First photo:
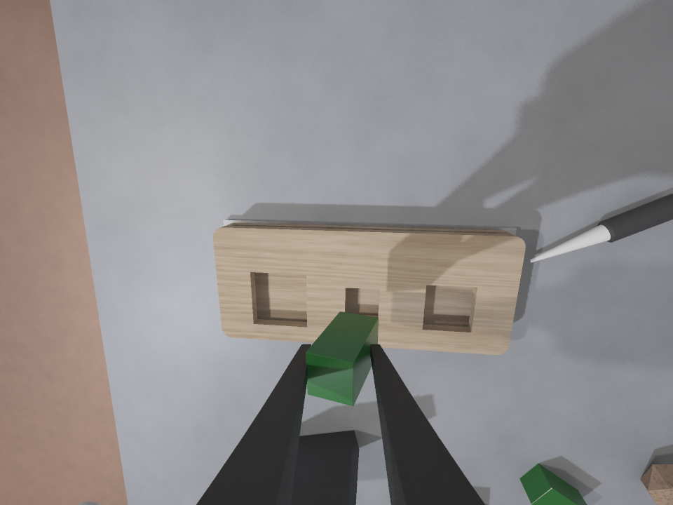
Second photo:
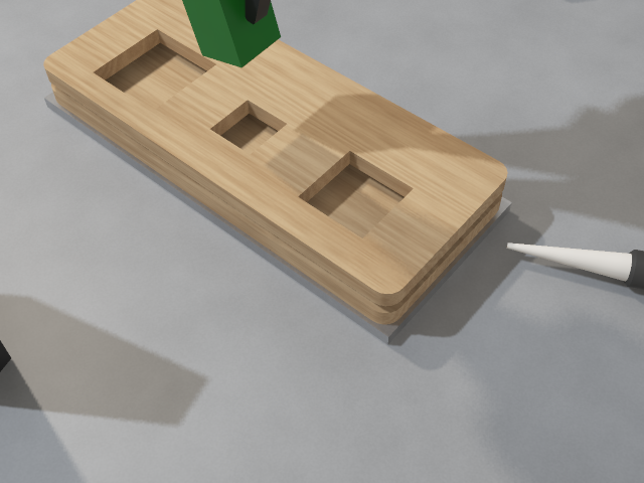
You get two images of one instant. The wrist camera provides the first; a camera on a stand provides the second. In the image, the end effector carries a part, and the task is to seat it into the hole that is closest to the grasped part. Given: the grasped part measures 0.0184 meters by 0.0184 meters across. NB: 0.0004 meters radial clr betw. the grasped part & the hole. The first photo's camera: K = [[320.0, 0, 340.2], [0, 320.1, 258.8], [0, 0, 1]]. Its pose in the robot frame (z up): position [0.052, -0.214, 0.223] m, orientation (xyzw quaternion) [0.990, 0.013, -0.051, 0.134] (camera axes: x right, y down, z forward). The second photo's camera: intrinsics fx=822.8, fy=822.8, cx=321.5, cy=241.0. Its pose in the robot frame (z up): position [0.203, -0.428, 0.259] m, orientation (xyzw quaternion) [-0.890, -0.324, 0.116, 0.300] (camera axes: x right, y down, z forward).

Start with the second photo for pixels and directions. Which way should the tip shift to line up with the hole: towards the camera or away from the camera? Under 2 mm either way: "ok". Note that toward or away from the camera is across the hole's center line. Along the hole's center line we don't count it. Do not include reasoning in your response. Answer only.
ok

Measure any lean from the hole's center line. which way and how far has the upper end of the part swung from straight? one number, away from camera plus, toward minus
+10°

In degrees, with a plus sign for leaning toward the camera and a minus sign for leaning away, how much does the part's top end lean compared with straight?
-10°

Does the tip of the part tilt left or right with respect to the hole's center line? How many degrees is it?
right, 10°
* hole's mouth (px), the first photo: [361, 304]
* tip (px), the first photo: [358, 332]
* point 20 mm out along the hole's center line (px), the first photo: [360, 320]
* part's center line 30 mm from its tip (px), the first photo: [335, 369]
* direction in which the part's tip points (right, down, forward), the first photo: [0.35, -0.27, 0.90]
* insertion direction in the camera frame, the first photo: [0.10, -0.26, 0.96]
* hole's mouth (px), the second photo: [248, 126]
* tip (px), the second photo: [241, 47]
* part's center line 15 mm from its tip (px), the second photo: [228, 4]
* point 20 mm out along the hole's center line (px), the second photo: [243, 83]
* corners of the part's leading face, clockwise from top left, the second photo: [202, 56], [241, 26], [281, 37], [242, 68]
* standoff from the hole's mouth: 34.4 mm
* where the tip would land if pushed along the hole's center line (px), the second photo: [250, 124]
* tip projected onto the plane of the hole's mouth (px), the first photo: [361, 302]

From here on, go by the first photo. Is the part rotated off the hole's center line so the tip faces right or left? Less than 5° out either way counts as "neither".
right

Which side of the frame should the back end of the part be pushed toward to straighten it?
Right
